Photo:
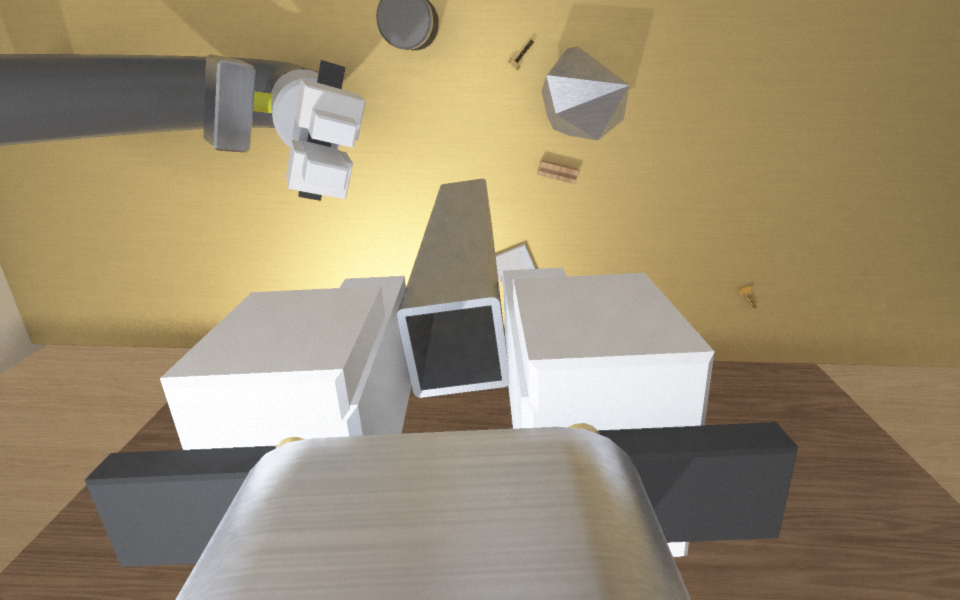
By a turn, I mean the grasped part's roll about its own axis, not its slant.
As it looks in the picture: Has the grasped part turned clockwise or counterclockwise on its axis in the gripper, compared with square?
Counterclockwise
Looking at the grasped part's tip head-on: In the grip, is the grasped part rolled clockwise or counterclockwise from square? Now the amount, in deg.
Clockwise, 5°
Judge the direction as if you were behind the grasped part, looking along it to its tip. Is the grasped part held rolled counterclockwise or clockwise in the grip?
Counterclockwise
